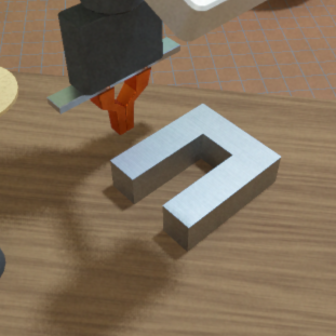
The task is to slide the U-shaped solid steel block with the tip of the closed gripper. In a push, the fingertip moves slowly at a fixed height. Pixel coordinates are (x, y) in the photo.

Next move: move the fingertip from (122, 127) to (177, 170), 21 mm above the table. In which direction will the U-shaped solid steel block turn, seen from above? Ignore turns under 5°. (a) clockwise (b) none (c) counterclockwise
c
